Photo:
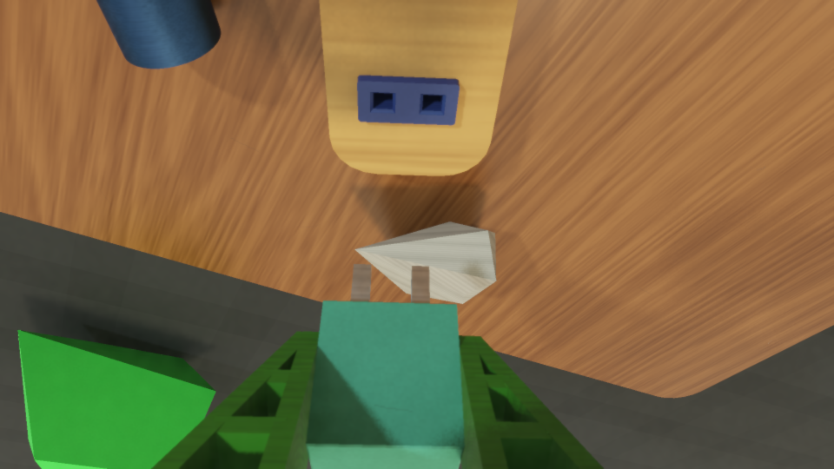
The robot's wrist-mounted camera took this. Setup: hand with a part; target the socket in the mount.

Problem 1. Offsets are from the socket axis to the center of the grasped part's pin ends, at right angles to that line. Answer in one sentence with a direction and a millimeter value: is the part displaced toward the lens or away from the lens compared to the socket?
It is displaced 11 mm away from the lens.
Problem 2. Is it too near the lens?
No
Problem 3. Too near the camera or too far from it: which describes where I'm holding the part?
Too far from it.
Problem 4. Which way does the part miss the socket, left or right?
left
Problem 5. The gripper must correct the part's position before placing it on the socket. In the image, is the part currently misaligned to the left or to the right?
To the left
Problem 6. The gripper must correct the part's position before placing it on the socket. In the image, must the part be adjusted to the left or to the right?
To the right
